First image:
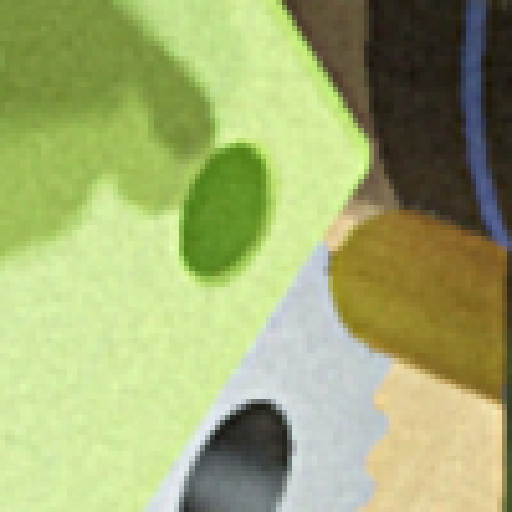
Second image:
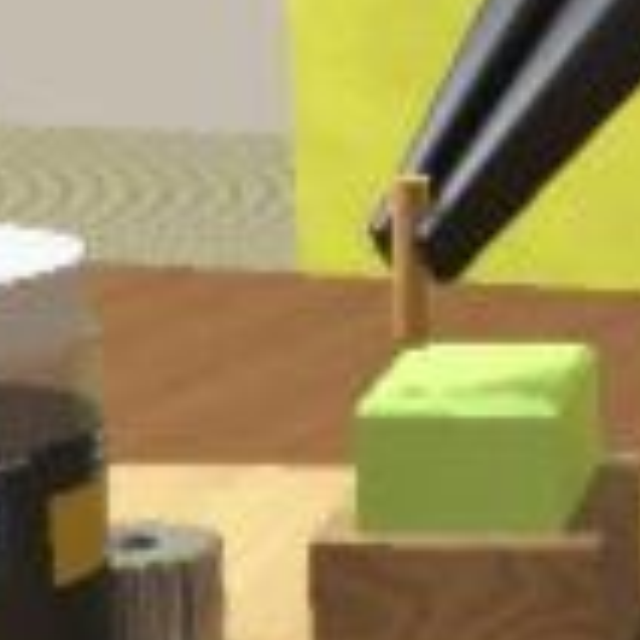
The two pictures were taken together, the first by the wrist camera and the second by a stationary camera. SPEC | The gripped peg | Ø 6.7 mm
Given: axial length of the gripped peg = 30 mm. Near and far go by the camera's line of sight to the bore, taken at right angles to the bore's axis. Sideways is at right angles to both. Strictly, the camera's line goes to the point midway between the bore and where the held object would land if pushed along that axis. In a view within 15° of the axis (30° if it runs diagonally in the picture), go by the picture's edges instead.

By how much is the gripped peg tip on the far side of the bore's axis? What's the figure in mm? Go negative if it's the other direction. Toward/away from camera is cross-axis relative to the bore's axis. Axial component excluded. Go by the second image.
0.0
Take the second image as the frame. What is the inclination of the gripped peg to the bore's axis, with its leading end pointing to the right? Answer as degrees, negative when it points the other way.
0.0
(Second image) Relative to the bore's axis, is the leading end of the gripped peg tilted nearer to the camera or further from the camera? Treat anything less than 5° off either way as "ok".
ok
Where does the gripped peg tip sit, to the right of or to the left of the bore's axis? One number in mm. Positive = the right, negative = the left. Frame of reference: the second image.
0.0
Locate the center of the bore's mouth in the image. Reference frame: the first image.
(230,212)
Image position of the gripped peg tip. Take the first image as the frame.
(345,260)
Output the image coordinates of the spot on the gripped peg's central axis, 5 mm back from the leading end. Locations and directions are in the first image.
(428,294)
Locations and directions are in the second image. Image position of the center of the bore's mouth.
(417,391)
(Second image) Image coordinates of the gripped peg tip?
(415,350)
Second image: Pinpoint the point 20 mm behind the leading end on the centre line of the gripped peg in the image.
(411,236)
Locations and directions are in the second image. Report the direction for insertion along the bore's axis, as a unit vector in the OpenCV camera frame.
[0.03, 0.98, 0.17]
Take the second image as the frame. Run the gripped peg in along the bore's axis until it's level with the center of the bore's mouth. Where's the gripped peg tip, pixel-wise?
(417,391)
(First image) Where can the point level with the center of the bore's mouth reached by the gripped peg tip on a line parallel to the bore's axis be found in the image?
(229,212)
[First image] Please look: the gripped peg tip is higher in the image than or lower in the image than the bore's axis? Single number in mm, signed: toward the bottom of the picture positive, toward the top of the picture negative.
0.0
